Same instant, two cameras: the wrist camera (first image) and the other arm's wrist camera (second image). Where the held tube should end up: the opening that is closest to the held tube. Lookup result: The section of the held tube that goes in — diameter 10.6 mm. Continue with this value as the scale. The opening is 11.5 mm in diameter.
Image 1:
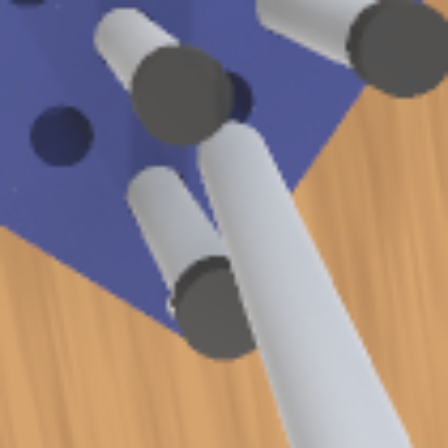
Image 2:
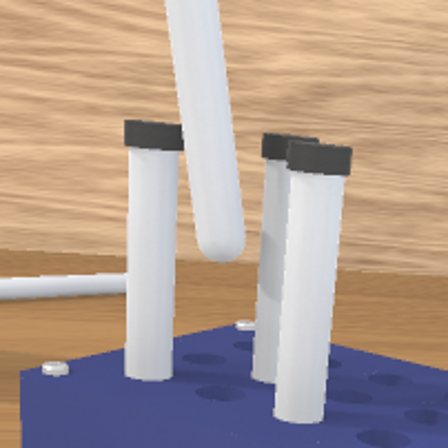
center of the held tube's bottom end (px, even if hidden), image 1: x=226, y=143
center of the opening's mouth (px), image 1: x=222, y=101
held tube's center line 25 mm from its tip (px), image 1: x=257, y=218
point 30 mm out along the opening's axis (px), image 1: x=264, y=138
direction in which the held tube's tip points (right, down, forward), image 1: [-0.01, -0.30, 0.95]
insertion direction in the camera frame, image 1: [-0.07, -0.12, 0.99]
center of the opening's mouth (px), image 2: x=220, y=393
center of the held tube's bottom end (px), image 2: x=224, y=262
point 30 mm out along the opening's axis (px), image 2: x=227, y=260
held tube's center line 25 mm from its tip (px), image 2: x=209, y=143
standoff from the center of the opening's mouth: 28.6 mm
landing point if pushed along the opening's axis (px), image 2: x=218, y=386
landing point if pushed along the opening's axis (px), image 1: x=191, y=107
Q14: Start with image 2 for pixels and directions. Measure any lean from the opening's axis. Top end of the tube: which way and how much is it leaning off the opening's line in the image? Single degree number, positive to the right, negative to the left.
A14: -10°
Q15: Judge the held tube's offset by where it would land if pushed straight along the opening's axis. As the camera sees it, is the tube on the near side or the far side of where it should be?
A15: the far side
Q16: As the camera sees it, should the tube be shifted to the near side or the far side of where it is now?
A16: the near side
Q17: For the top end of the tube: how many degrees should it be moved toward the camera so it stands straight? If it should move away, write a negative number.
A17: +4°
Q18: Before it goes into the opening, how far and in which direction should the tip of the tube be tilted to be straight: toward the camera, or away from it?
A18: 4° away from the camera
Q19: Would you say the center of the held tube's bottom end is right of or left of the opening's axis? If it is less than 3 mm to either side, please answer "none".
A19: none
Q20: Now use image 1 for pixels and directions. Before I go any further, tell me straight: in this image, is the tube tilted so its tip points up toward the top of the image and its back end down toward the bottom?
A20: Yes
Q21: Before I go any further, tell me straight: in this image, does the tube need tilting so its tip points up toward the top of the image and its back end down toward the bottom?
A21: No
